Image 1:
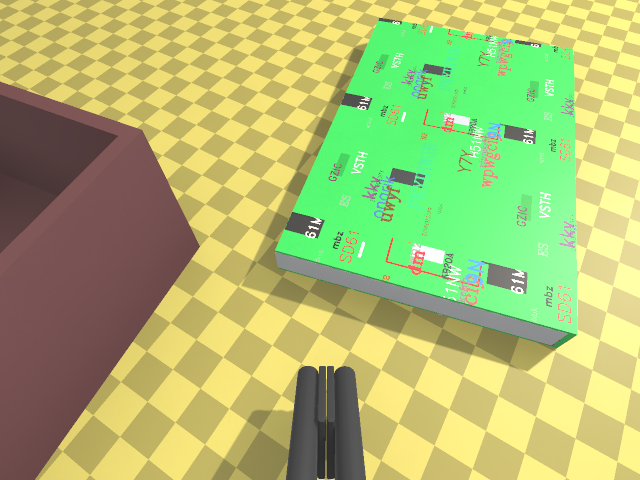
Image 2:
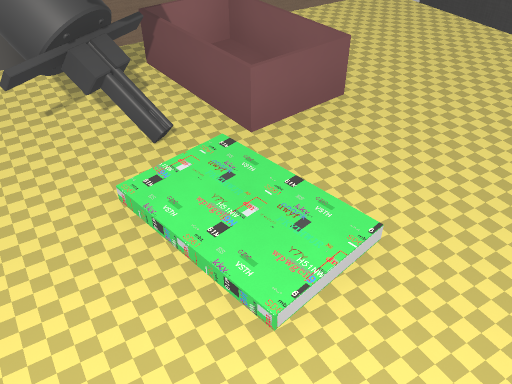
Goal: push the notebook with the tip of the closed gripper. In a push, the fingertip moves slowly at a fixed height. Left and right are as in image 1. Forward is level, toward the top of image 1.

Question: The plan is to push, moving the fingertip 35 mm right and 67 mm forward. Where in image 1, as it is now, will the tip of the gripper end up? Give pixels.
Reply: (421, 196)

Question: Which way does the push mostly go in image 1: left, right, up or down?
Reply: up

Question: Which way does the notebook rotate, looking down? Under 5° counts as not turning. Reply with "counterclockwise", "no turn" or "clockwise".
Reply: no turn

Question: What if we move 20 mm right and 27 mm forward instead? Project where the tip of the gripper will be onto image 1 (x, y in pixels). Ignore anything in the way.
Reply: (391, 299)

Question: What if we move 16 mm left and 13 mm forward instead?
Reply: (271, 344)
